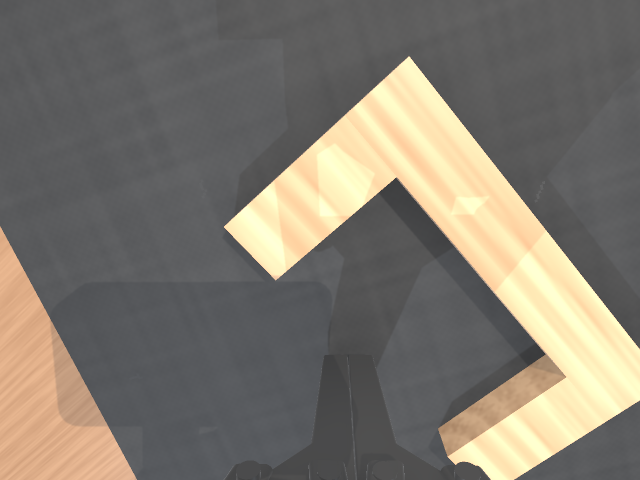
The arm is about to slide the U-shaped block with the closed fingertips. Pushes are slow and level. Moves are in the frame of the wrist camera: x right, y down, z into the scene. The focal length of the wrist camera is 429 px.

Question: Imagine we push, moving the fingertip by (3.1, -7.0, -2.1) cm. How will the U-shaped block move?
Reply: It slides, and turns clockwise by about 25° (seen from above).

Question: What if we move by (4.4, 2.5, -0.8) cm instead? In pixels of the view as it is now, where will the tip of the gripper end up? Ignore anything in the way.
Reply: (511, 474)

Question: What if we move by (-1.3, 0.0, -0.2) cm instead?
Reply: (302, 378)

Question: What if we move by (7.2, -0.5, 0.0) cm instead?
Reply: (592, 359)

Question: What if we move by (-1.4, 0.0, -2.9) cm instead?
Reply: (293, 416)

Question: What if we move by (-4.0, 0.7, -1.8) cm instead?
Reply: (193, 428)
